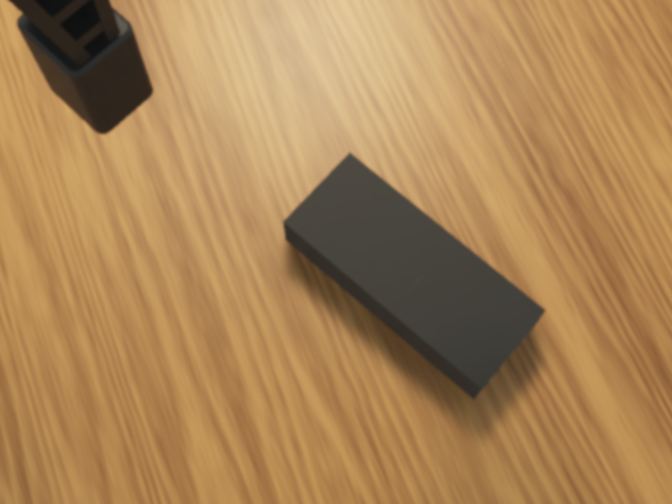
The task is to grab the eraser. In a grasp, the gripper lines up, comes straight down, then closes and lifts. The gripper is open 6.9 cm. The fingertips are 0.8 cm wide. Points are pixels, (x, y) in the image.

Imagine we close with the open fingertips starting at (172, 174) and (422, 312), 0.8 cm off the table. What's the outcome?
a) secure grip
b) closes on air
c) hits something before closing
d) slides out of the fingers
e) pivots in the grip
c
